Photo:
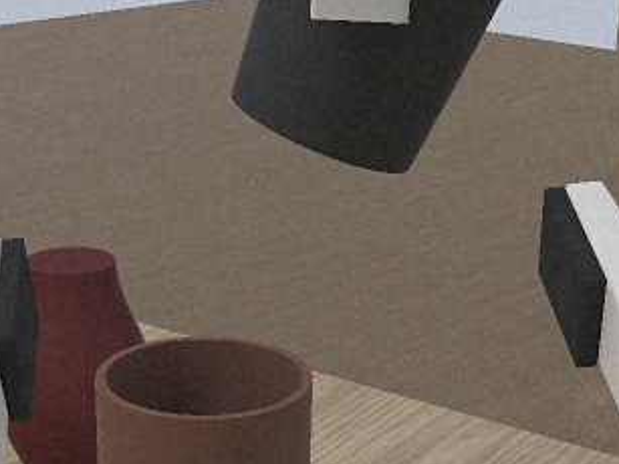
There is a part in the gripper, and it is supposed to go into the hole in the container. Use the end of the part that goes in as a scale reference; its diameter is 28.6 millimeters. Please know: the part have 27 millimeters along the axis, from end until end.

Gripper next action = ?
Swing the part's rear end 21 degrees left, pivoting on its bottom. Move the part 16 mm left and 2 mm to the far side. Then guide it straight in.
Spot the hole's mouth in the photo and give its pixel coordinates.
[204, 375]
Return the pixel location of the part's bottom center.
[321, 129]
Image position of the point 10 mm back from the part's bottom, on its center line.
[350, 60]
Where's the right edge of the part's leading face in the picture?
[409, 163]
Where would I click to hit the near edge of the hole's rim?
[199, 415]
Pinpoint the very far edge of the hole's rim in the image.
[207, 339]
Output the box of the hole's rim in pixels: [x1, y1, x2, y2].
[105, 339, 302, 415]
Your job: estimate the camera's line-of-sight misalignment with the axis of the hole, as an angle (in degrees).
68 degrees
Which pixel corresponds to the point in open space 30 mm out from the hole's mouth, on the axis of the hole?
[203, 176]
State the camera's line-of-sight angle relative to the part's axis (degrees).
77 degrees
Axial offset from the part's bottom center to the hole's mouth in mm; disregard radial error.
37 mm
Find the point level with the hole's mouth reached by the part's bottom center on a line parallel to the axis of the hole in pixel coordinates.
[313, 382]
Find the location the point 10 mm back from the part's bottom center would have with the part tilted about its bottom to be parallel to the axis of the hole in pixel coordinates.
[323, 54]
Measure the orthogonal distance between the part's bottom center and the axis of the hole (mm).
16 mm
